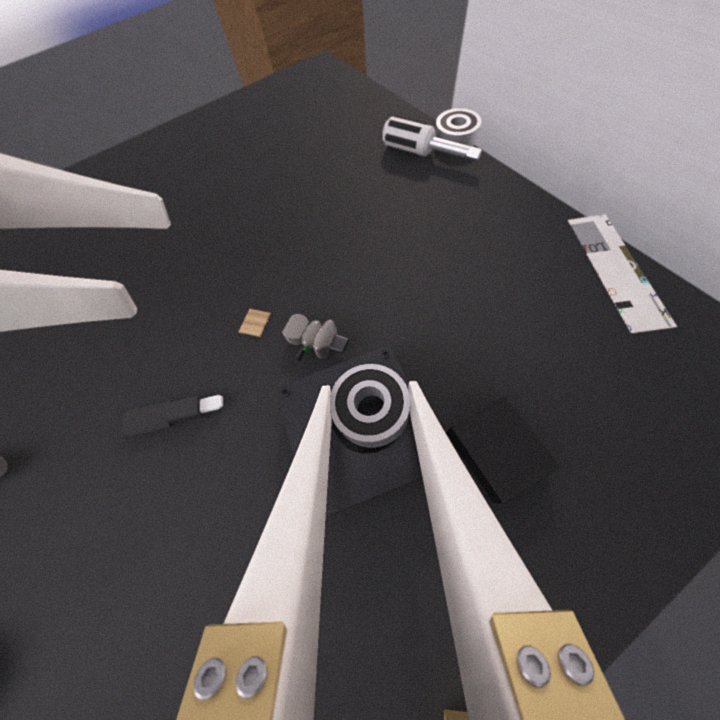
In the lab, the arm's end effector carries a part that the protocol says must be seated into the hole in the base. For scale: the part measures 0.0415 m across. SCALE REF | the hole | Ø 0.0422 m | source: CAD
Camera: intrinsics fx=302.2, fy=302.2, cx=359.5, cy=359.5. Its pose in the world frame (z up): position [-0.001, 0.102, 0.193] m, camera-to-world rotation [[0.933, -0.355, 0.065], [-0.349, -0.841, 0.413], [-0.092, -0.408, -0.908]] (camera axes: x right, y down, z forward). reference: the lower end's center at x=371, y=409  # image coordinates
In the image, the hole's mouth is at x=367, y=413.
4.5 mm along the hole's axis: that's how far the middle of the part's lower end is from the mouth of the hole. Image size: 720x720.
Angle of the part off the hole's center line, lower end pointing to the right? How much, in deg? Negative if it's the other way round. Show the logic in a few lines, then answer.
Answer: Lower end at x=371, y=409
10 mm back along its center line: x=369, y=403
If it were straight, that would be at x=370, y=404
The difference has a component of 0.6 px to the left
At about 1.9 px/mm, that's 0.6 / 1.9 = 0.3 mm
Its back end leans asin(0.3 / 10) = 2° that way, so its lower end points to the right
Final answer: 2

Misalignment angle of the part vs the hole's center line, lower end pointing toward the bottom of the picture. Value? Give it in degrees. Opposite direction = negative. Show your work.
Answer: Lower end at x=371, y=409
10 mm back along its center line: x=369, y=403
If it were straight, that would be at x=370, y=404
The difference has a component of 0.3 px toward the top of the picture
At about 1.85 px/mm, that's 0.3 / 1.85 = 0.2 mm
Its back end leans asin(0.2 / 10) = 1° that way, so its lower end points toward the bottom of the picture
Final answer: 1

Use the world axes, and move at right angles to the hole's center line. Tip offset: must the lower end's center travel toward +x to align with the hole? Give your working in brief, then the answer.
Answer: Move to the right ≈ -2.8 mm, along [0.94, -0.35, 0.00]
Move toward the bottom of the picture ≈ 1.2 mm, along [-0.35, -0.94, 0.00]
x: -2.8 × 0.94 + 1.2 × -0.35 = -3.1 mm
Final answer: No

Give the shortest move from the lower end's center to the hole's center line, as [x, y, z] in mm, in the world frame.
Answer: [-3.1, -0.2, 0.0]

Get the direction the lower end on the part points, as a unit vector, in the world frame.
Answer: [0.03, -0.03, -1.00]

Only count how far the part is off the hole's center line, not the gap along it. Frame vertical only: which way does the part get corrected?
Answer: Toward the bottom

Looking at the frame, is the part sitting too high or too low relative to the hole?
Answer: Too high
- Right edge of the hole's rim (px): x=404, y=412
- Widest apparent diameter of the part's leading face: 75 px
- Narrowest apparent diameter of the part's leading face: 72 px
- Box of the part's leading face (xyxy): [335, 374, 409, 447]
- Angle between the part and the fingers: 60 degrees
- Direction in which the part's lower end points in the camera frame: [0.13, 0.42, 0.90]
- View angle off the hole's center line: 15 degrees
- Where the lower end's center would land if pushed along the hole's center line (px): x=372, y=411
